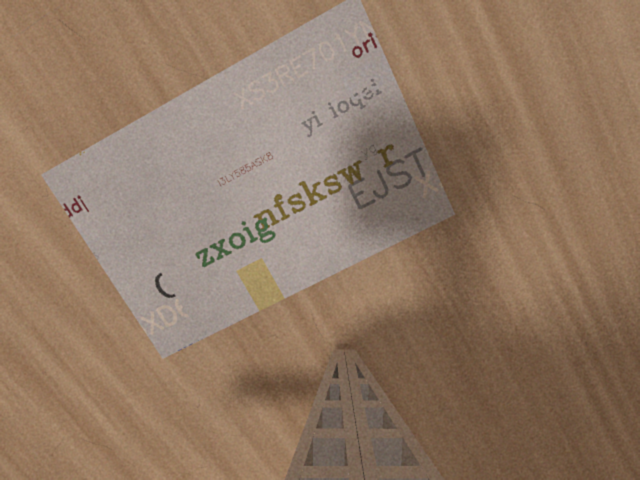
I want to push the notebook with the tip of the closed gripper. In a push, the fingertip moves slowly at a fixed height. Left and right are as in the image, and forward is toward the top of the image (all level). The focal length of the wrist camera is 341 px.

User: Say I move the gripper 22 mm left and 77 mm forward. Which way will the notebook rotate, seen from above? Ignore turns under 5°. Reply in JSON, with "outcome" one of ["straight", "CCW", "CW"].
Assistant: {"outcome": "CCW"}
